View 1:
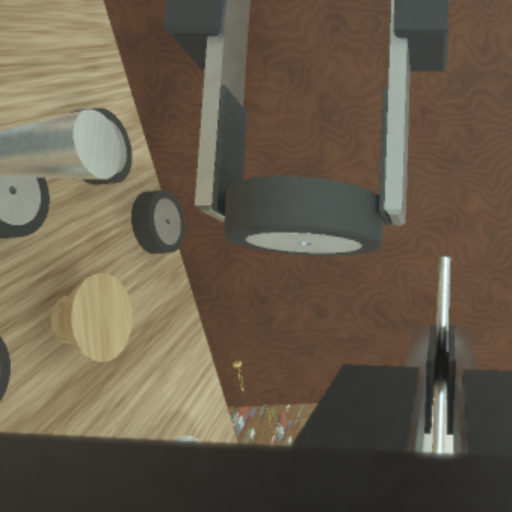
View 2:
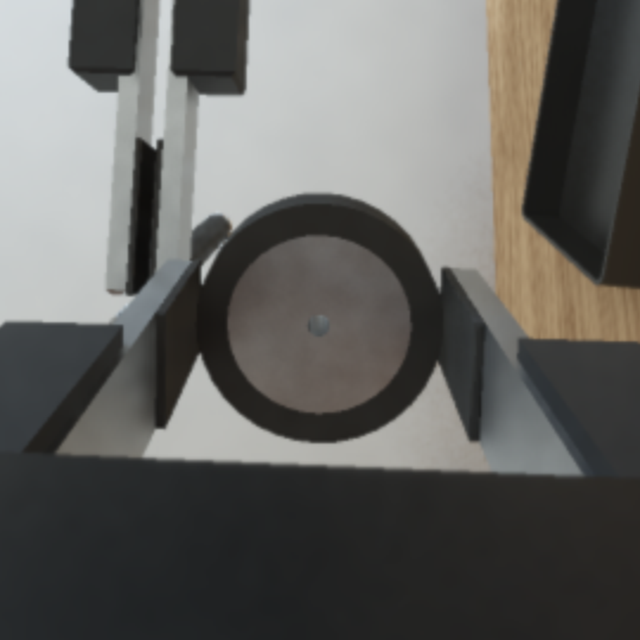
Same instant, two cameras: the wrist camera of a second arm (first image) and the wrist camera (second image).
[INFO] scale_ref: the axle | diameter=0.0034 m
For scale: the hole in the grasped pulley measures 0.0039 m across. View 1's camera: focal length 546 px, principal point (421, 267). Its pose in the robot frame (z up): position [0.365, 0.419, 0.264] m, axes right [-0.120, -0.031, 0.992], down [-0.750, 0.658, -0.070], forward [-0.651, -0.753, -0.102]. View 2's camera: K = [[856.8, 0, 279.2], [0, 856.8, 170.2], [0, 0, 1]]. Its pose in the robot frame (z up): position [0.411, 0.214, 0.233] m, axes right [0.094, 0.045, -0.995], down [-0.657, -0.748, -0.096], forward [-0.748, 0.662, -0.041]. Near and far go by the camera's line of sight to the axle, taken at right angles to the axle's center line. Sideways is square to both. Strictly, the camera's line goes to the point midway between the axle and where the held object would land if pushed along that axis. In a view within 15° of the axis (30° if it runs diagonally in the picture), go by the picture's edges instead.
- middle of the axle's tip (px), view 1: (444, 257)
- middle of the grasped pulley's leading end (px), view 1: (304, 243)
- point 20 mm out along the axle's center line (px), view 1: (446, 188)
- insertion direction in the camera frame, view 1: [-0.04, 1.00, -0.07]
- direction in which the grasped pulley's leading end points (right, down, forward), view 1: [-0.03, 0.99, -0.13]
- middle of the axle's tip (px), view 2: (117, 325)
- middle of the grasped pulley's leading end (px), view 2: (319, 304)
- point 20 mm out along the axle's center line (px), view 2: (87, 354)
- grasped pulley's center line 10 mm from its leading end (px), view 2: (318, 320)
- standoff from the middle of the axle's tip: 2.0 mm
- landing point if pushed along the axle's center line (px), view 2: (319, 302)
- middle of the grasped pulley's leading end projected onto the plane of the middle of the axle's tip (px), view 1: (304, 250)

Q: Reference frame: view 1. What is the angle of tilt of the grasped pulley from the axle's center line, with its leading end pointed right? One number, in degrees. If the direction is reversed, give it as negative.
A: 0

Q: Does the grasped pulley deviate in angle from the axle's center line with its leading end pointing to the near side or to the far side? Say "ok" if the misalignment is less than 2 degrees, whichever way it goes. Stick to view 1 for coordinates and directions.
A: near side

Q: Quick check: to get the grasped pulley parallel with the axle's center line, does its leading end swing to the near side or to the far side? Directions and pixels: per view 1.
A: far side
